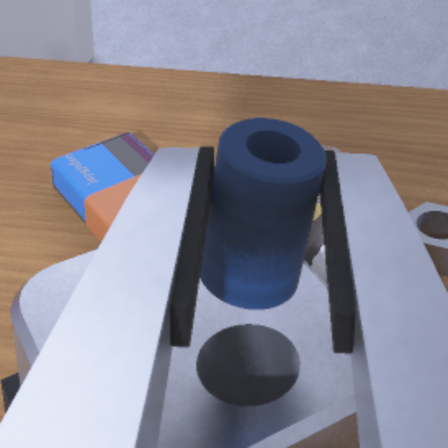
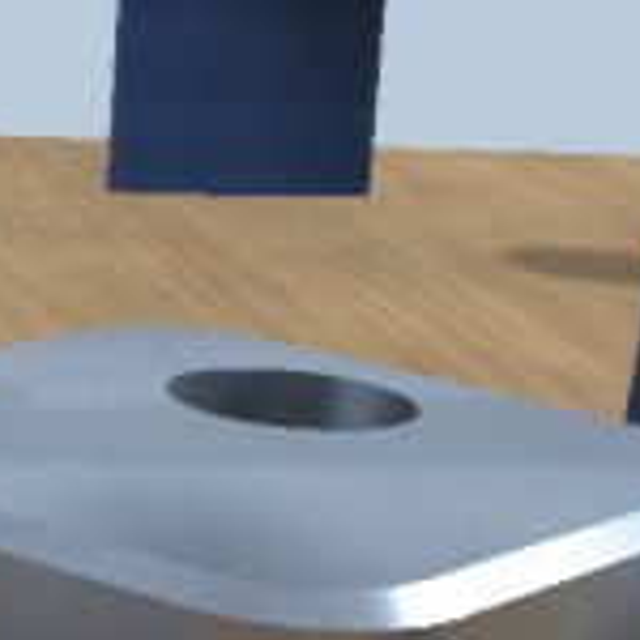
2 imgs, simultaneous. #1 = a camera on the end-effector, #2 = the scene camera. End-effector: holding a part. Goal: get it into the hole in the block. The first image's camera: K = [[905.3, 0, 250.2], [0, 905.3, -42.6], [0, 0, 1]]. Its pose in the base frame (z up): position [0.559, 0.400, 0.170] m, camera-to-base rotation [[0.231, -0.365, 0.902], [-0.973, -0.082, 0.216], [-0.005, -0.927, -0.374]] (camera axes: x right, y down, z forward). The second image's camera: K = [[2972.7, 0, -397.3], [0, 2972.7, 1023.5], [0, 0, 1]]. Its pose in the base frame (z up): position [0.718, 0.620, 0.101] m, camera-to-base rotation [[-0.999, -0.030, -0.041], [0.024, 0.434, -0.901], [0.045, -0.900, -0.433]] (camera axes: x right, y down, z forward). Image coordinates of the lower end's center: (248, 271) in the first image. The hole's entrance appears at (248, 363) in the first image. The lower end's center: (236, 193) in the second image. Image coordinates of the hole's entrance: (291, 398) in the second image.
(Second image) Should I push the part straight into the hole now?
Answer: Not yet. Tilt the part's tail end 3.8° right and 8.5° toward the camera, pivoting on its lower end. Move the part 5 mm right and 3 mm away from the camera. Then guide it straight in.
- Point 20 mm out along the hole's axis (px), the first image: (247, 262)
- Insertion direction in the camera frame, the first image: [0.00, 0.93, 0.37]
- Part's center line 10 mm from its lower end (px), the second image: (248, 28)
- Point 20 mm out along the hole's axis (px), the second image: (337, 84)
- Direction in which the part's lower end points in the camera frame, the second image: [-0.01, 0.96, 0.29]
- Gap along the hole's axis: 13 mm
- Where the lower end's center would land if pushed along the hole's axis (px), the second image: (208, 399)
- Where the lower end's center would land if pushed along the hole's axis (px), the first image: (248, 334)
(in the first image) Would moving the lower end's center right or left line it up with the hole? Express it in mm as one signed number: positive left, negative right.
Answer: 0
